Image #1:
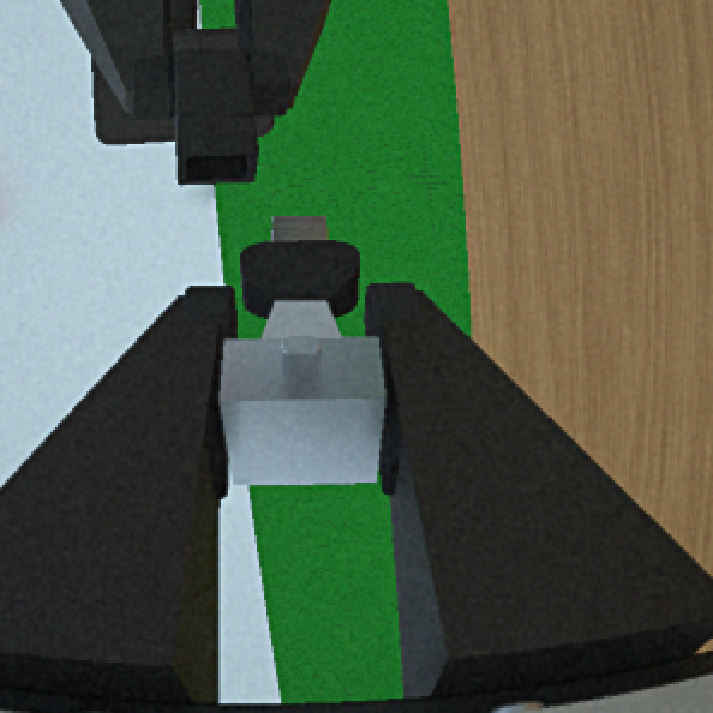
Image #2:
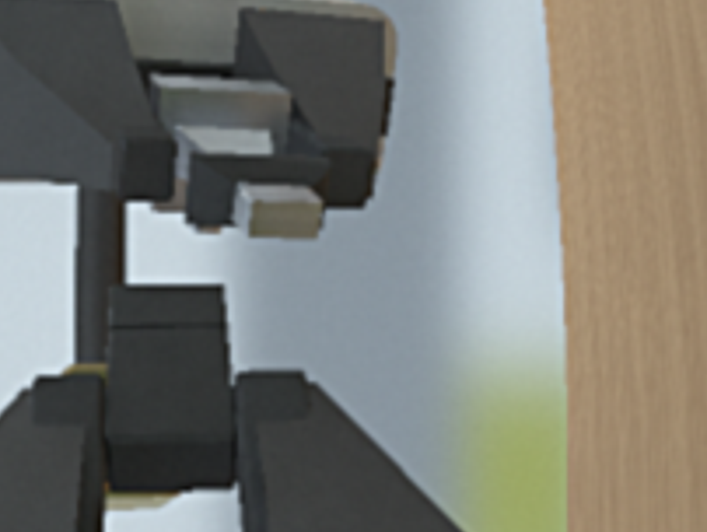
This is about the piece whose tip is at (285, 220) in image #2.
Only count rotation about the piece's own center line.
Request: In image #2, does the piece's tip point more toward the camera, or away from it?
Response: Toward
